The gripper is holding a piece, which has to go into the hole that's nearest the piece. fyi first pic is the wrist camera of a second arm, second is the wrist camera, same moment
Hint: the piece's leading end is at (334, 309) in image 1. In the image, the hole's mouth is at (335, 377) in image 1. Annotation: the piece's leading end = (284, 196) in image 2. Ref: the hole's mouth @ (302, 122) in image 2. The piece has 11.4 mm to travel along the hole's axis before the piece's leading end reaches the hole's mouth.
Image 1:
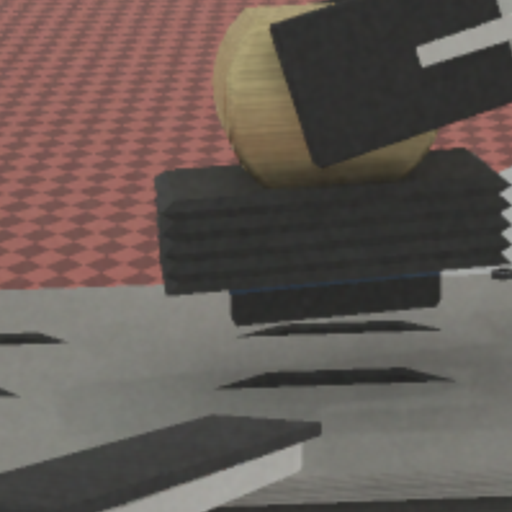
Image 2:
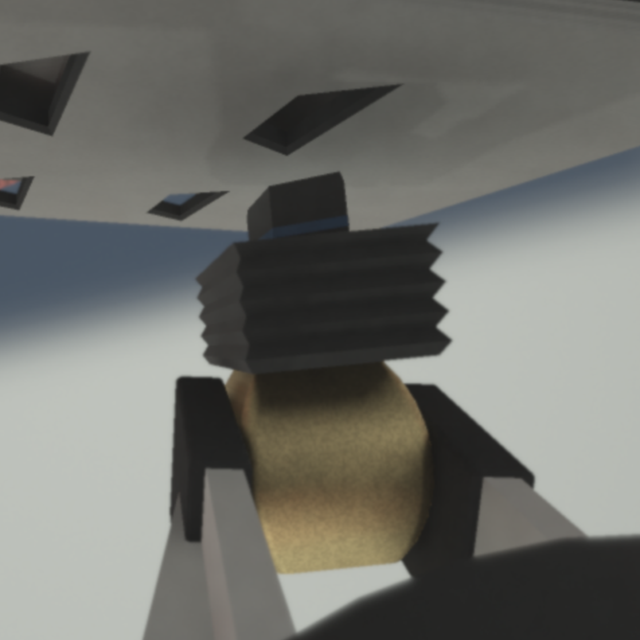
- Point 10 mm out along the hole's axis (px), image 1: (333, 320)
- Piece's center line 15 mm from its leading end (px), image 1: (330, 225)
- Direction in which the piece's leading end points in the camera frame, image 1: [0.02, 0.97, 0.24]
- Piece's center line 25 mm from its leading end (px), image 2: (302, 365)
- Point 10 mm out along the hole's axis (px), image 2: (301, 188)
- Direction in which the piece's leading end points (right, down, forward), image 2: [-0.10, -0.99, 0.03]
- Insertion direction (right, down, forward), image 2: [0.03, -1.00, 0.06]
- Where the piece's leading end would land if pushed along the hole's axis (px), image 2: (286, 120)
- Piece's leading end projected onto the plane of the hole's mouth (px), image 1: (336, 373)
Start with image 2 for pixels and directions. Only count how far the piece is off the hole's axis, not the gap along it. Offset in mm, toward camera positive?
1 mm
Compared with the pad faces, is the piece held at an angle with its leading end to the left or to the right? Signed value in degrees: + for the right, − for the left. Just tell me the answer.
-7
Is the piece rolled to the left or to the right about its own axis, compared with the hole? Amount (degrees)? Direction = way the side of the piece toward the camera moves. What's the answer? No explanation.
11° left
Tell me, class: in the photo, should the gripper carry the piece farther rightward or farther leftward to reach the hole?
It should carry it farther rightward.
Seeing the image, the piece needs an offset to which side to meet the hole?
The right
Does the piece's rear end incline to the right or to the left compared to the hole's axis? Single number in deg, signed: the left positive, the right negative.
-7
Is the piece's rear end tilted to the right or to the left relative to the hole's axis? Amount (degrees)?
7° right
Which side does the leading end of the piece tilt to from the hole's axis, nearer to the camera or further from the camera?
Nearer
